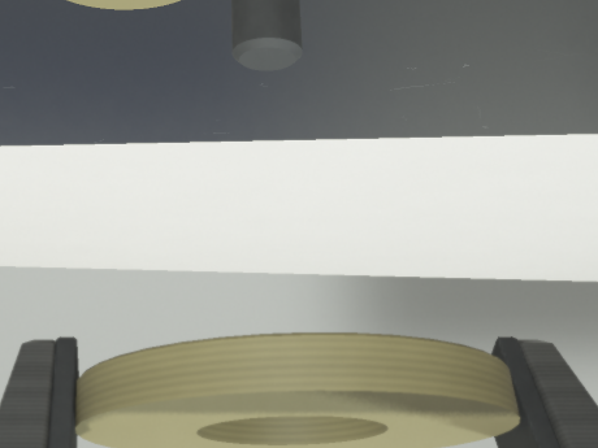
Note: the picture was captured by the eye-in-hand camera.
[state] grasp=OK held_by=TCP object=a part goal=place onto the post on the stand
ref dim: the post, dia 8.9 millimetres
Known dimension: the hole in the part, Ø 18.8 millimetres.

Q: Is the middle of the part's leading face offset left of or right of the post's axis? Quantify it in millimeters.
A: Right, 0.9 mm

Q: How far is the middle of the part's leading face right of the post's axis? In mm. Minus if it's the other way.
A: 0.9

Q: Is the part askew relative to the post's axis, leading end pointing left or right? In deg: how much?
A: Left, 3.1 degrees

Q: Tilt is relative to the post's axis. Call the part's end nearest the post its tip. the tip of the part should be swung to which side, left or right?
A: right

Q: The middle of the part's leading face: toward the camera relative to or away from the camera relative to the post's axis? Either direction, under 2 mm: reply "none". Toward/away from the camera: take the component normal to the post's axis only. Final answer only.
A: Toward

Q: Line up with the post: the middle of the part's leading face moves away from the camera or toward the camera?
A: Away

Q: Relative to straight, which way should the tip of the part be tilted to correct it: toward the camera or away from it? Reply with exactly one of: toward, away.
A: toward

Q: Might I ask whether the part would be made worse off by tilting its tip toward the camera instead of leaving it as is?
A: No

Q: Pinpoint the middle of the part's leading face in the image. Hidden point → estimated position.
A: (286, 382)

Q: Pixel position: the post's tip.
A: (267, 59)

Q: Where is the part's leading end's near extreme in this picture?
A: (284, 332)

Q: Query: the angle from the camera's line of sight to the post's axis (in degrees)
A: 65.3 degrees

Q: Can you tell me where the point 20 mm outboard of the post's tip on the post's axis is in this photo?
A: (272, 217)

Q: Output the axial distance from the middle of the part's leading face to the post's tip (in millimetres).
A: 38.0 mm

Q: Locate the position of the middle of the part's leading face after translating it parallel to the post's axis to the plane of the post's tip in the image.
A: (273, 46)
